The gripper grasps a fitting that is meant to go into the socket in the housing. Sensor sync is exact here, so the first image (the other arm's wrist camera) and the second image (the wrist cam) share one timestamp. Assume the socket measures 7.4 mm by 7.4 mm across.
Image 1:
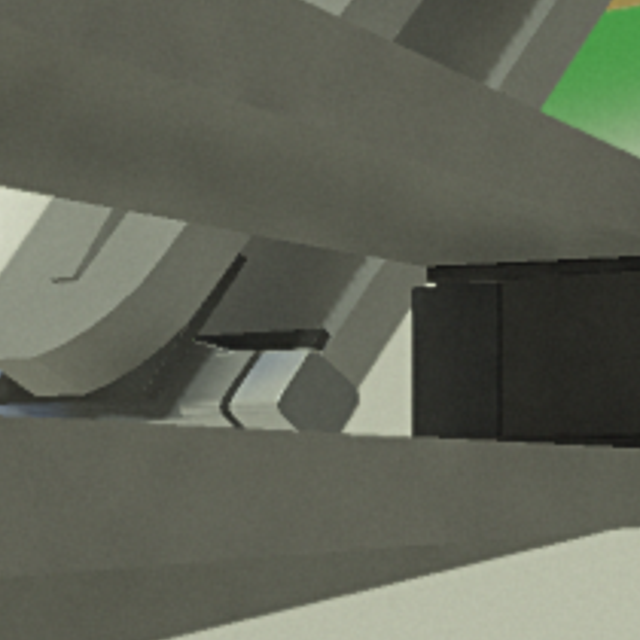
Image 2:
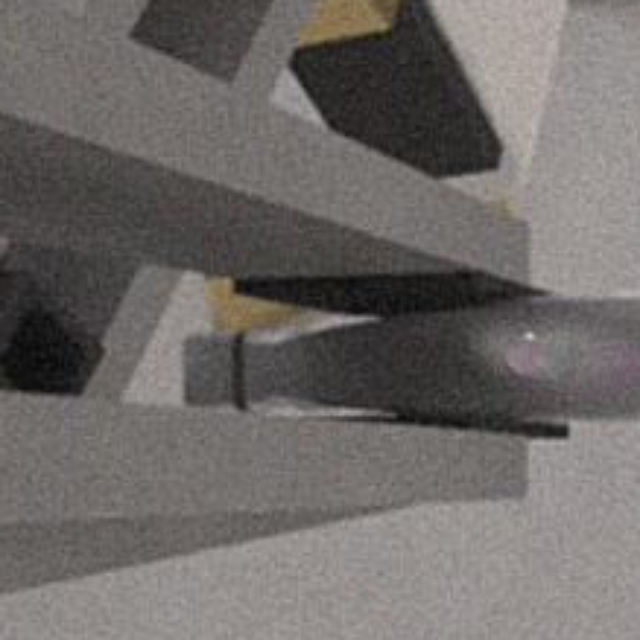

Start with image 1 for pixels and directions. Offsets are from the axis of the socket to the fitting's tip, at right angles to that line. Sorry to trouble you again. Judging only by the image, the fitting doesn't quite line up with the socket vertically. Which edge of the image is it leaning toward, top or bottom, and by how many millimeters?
Bottom, 2.2 mm
